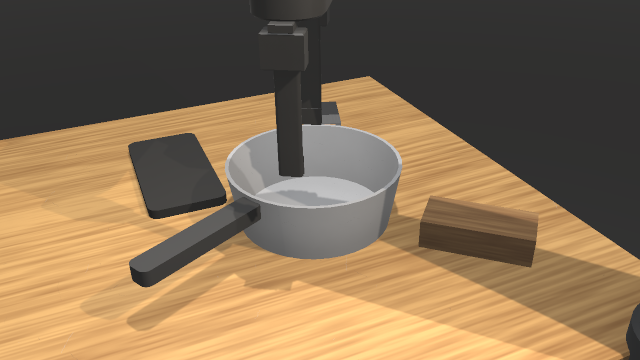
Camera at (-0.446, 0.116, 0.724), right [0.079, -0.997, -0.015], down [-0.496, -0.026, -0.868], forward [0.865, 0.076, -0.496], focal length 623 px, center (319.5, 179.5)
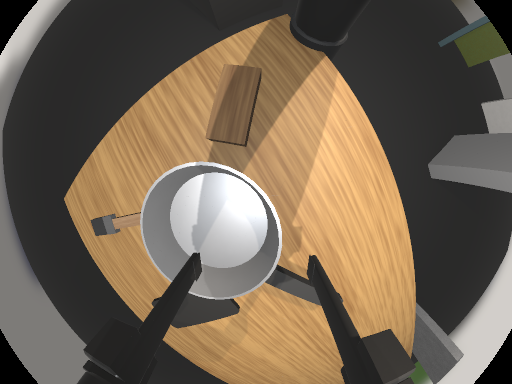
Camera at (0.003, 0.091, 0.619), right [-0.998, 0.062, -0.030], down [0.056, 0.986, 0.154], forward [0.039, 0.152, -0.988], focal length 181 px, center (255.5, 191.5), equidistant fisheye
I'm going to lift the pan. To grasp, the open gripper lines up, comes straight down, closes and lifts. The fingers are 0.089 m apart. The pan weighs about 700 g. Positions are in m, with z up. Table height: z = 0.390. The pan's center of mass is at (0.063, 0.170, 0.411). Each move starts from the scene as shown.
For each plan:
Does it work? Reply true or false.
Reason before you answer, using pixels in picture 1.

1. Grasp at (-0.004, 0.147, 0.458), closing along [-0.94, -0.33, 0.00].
Open fingertips: (316, 168) and (344, 222)
Their height above the table: 0.068 m
Way in: clear.
Between the pads: nothing. They close 0.008 m short of it.
Answer: false

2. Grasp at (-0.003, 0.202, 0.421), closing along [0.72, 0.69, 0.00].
Open fingertips: (238, 207) and (298, 251)
Their height above the table: 0.031 m
Way in: a finger hits the pan at (234, 181).
Answer: false
